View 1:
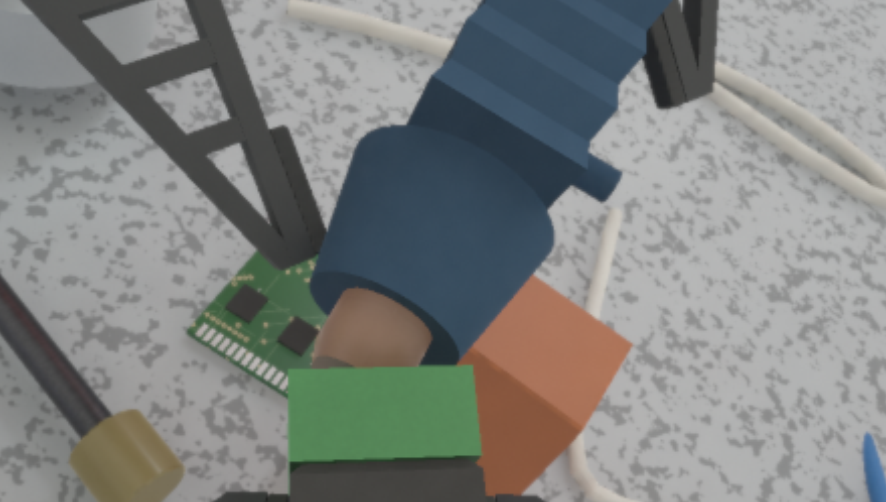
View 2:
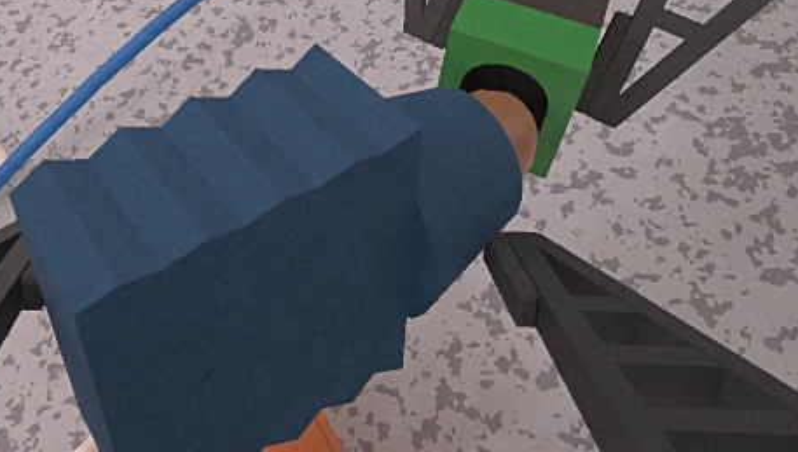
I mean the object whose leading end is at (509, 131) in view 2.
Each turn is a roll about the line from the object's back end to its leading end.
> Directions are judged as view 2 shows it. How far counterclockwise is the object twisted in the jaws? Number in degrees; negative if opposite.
6
